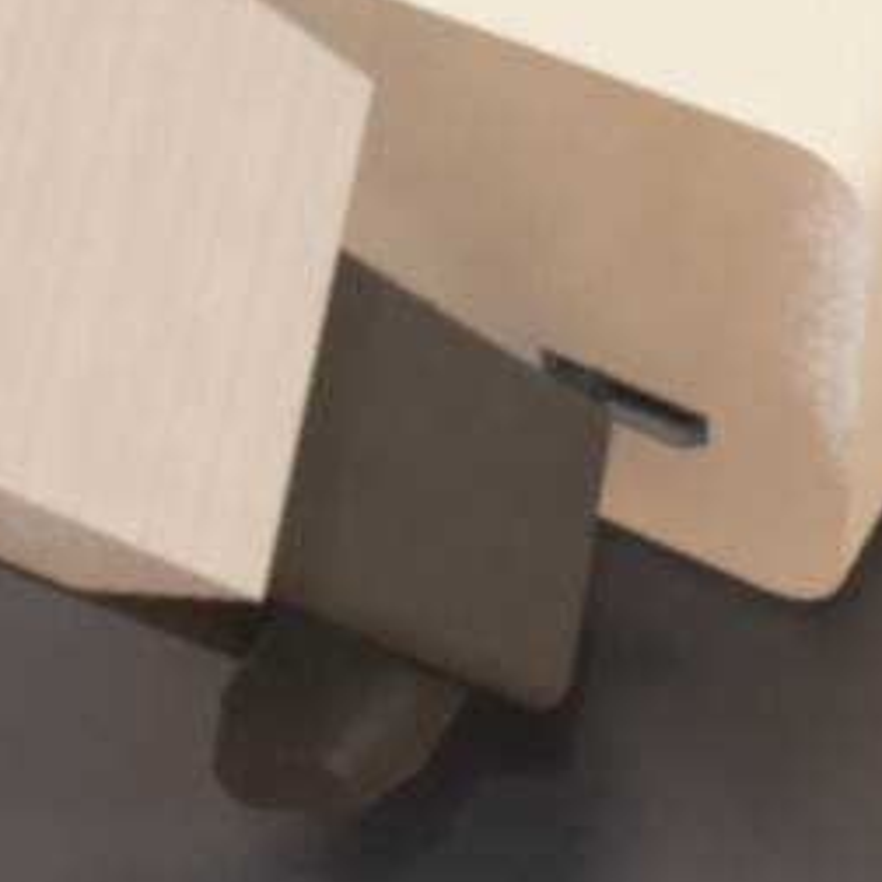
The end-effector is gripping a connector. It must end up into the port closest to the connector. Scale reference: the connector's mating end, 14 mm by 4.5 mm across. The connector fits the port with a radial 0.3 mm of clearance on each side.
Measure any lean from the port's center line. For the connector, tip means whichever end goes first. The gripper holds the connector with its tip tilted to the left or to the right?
The tip is tilted to the left.

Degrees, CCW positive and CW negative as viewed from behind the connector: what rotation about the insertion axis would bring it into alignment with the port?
-24°

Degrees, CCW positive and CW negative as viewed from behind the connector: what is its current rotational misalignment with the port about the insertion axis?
24°

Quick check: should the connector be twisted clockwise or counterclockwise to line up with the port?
clockwise

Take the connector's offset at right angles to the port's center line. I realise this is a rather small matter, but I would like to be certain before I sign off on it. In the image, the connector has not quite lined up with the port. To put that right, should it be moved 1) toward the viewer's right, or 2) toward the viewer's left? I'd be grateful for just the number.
1

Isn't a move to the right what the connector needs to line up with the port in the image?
Yes

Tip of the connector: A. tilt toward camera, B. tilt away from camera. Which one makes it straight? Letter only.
A

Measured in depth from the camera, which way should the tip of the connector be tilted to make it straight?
Toward the camera

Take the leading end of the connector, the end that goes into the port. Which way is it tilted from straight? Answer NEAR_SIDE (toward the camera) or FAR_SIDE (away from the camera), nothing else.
FAR_SIDE
